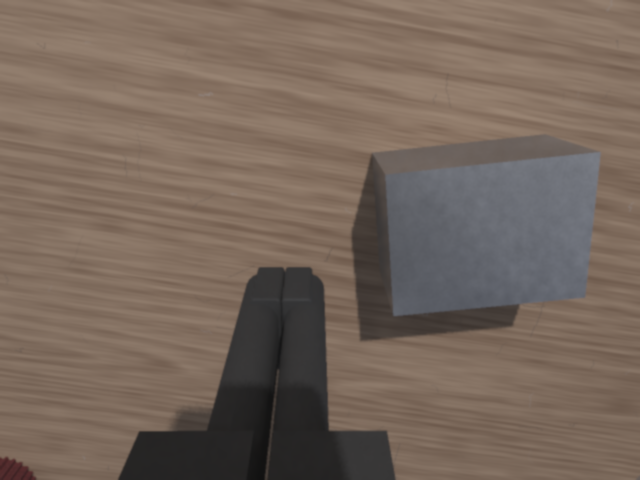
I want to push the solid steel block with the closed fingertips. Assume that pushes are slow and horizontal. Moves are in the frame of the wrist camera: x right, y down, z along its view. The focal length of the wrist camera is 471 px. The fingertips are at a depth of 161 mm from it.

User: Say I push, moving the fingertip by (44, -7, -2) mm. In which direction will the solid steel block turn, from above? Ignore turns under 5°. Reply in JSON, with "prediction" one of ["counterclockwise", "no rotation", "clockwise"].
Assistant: {"prediction": "counterclockwise"}

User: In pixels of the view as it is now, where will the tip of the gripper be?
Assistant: (414, 279)
